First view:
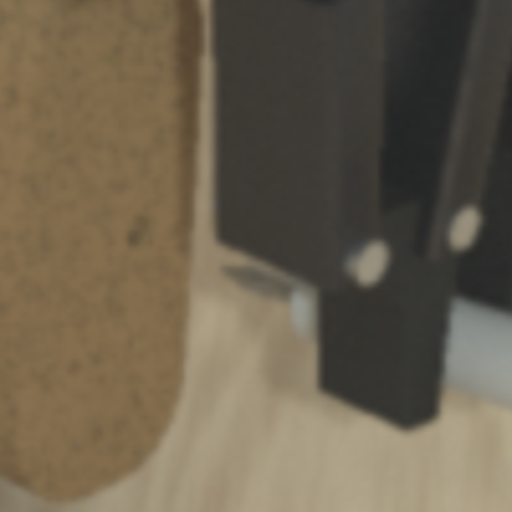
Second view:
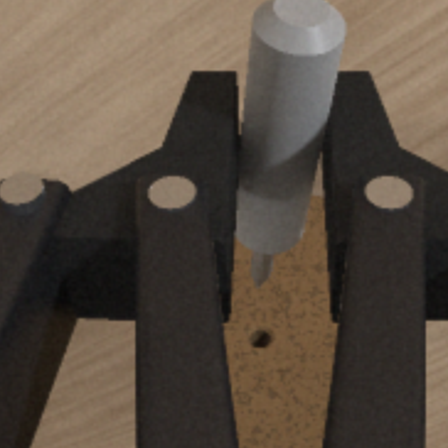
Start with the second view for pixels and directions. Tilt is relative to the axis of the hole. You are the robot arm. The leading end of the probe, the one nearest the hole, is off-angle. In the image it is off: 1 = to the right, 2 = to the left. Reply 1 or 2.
2
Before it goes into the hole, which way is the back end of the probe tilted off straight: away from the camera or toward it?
The back end is tilted 8° toward the camera.
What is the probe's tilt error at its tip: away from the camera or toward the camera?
The tip is off by 8° away from the camera.
